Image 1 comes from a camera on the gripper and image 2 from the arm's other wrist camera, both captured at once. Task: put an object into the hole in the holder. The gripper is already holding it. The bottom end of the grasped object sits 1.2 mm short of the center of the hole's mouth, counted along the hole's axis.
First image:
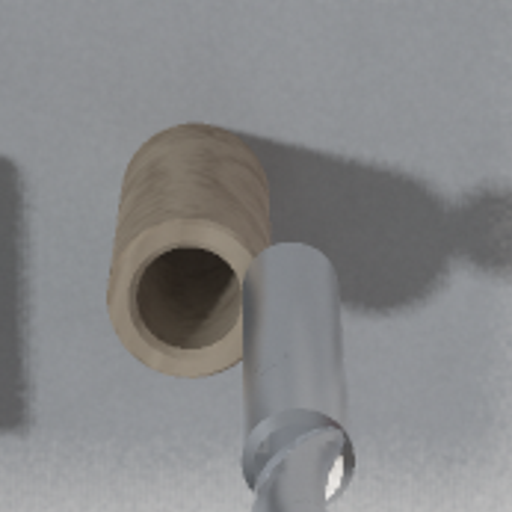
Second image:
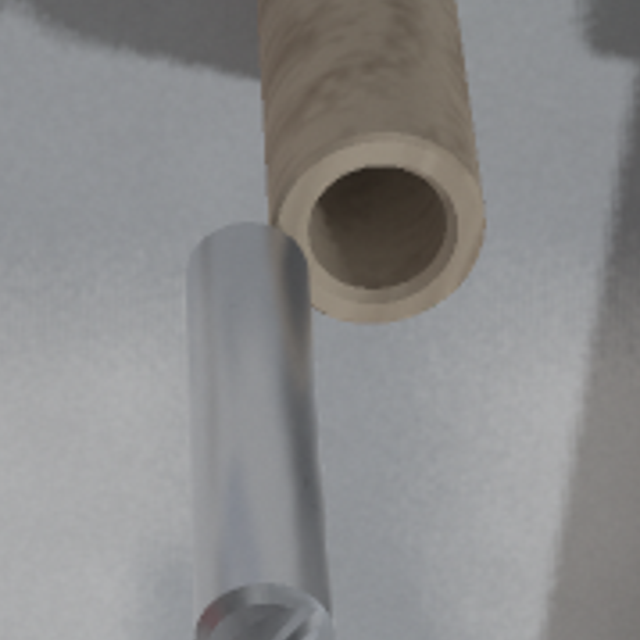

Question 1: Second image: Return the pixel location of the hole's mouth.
(377, 234)
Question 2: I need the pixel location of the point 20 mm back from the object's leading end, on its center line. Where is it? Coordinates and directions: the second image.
(255, 464)
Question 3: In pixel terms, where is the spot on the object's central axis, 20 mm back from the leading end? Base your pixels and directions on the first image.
(294, 376)
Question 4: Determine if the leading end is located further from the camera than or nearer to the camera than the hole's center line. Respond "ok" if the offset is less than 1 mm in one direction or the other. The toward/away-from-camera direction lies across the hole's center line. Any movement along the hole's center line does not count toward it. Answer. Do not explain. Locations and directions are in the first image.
Nearer
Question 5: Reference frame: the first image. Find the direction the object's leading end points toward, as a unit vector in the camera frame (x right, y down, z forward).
[0.00, -0.56, 0.83]
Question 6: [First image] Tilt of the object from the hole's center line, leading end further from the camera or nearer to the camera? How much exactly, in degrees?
0°
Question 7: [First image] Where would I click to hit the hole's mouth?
(189, 301)
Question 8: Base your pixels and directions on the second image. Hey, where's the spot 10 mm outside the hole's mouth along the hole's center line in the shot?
(386, 327)
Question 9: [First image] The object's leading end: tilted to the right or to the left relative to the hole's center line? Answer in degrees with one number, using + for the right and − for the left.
0
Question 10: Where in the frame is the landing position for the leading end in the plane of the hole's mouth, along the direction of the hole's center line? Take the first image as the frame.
(289, 281)
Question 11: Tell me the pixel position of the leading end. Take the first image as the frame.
(290, 286)
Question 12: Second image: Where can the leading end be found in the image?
(246, 270)
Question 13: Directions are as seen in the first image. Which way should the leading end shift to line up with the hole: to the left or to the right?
Left
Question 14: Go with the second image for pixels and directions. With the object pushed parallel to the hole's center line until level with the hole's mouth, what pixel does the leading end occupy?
(246, 259)
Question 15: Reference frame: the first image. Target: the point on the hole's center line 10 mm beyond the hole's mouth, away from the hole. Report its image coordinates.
(186, 345)
